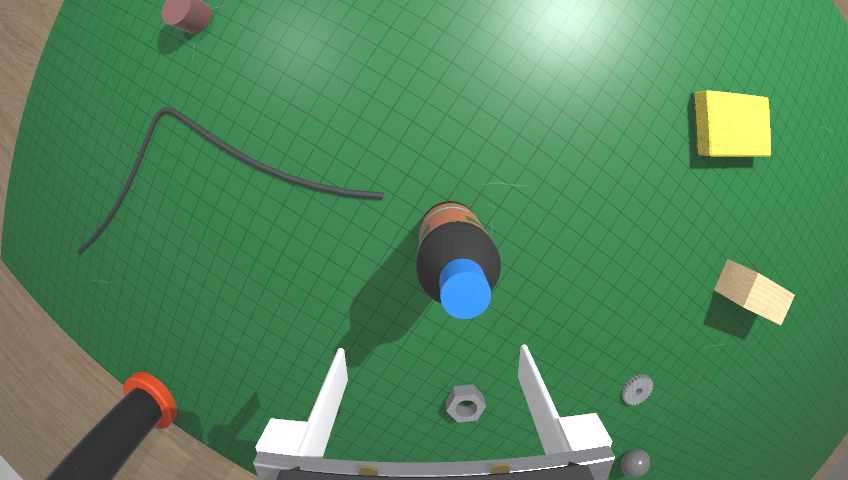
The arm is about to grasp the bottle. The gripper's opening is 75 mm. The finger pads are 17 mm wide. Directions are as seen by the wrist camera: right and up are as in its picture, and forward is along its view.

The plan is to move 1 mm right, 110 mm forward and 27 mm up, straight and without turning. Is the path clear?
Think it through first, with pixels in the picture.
Path of the gripper's tip: (432, 364) to (431, 278)
Height above the table: 226 mm to 113 mm
After 91 mm, a finger hits the bottle at (489, 278).
Answer: No.
